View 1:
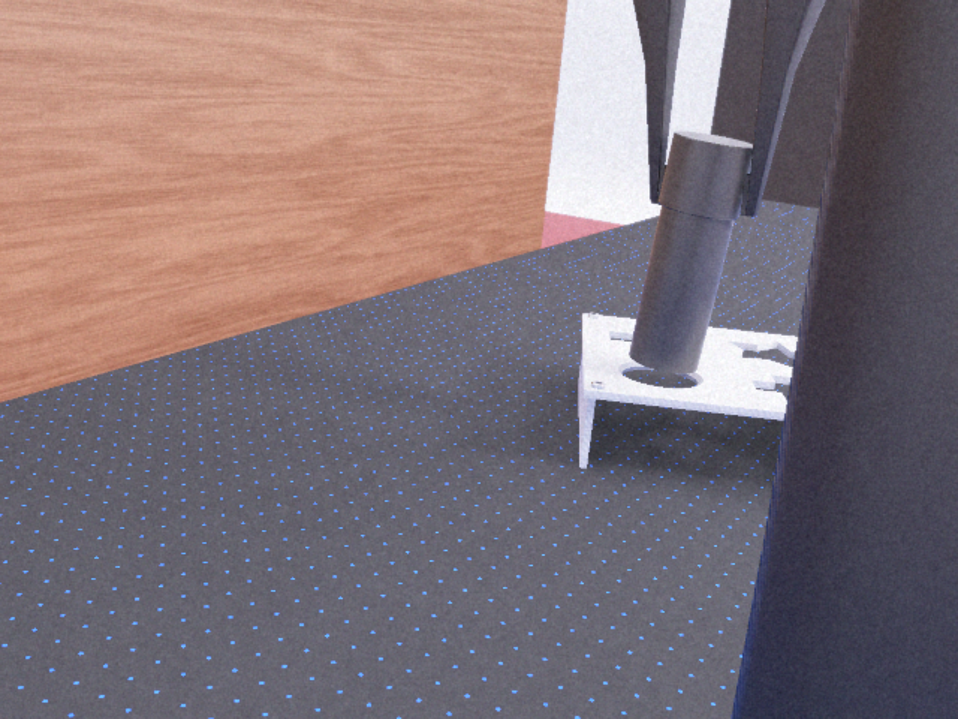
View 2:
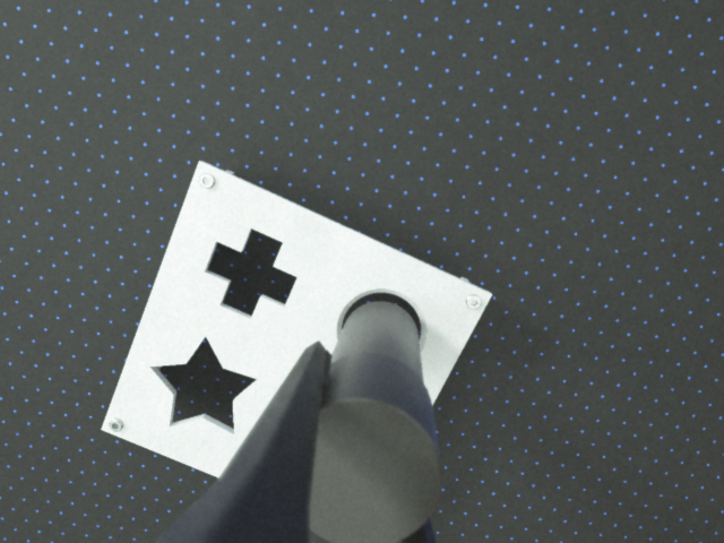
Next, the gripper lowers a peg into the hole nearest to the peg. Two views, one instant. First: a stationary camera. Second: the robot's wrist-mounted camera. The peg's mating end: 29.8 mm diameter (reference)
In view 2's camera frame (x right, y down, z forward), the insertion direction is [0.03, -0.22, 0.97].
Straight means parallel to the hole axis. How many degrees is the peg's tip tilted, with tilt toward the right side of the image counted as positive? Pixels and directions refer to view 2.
3°
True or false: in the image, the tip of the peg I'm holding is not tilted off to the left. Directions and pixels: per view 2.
True
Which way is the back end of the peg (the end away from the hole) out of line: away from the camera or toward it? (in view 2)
Toward it
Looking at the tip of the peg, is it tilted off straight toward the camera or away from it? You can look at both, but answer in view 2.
Away
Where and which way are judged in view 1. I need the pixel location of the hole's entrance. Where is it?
(660, 374)
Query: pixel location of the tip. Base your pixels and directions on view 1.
(663, 360)
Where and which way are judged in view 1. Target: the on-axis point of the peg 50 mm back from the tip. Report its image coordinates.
(689, 247)
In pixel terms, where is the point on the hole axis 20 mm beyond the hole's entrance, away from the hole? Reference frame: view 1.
(667, 329)
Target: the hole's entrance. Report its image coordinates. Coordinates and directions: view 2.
(381, 332)
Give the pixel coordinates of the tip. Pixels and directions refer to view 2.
(380, 338)
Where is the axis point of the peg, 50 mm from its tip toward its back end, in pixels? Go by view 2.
(372, 388)
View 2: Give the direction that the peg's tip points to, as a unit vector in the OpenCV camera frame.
[0.08, -0.16, 0.98]
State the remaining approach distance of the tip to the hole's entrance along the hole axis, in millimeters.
6 mm
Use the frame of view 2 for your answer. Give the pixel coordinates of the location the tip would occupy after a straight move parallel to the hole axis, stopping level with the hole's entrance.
(380, 333)
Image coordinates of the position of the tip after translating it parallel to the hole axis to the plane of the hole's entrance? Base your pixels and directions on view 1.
(661, 373)
